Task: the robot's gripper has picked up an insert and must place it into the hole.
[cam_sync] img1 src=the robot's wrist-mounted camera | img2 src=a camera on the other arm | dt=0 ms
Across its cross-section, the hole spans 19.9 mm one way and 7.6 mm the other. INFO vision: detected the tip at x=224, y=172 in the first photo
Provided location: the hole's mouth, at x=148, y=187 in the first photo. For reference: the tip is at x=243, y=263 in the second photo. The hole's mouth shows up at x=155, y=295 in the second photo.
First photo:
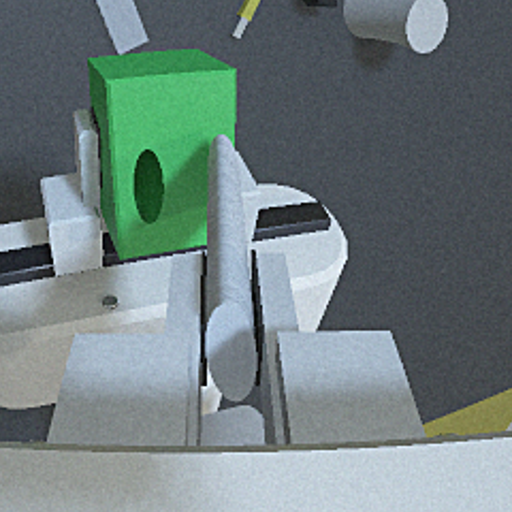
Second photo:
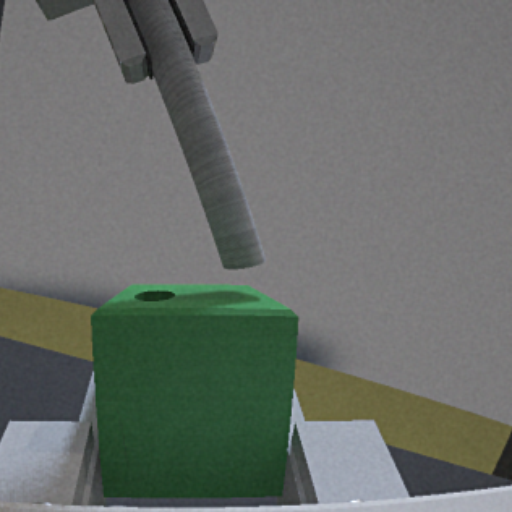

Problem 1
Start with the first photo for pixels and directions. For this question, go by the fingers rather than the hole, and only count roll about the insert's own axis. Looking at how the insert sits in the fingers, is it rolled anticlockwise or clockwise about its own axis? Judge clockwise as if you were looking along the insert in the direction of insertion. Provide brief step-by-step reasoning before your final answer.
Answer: Across its tip, its midline runs from x=208, y=173 to x=239, y=170
Square in the fingers, that would run from x=208, y=172 to x=239, y=172
So it's rolled about 5° anticlockwise
Answer: Anticlockwise

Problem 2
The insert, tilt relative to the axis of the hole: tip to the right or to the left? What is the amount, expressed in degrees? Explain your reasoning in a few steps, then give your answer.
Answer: Tip at x=224, y=172
50 mm back along its center line: x=229, y=299
If it were straight, that would be at x=325, y=280
The difference has a component of 90.7 px to the left
At about 5.54 px/mm, that's 90.7 / 5.54 = 16.4 mm
Its tail end leans asin(16.4 / 50) = 19° that way, so its tip points to the right
Answer: Right, 19°

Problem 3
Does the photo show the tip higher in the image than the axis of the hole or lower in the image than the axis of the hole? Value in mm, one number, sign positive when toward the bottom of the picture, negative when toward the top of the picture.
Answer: -4.0

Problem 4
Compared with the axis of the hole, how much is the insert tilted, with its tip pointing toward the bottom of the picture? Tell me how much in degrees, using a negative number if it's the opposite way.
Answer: -2

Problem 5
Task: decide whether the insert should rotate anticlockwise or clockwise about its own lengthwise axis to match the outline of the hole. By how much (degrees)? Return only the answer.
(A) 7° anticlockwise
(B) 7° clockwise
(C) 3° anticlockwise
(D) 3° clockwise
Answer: B

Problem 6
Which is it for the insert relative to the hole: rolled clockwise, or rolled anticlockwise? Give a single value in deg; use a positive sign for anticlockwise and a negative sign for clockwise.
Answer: 7

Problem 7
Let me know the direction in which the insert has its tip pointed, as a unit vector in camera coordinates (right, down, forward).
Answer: [0.00, -0.62, 0.79]

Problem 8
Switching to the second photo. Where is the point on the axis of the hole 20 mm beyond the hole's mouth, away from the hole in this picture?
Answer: x=154, y=190

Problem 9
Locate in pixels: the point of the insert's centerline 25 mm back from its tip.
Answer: x=202, y=144

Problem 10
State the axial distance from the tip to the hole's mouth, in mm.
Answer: 6.1 mm

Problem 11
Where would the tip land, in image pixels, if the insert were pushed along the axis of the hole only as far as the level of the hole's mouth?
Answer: x=242, y=293

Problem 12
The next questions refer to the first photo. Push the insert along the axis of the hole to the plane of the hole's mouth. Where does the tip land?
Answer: x=215, y=163
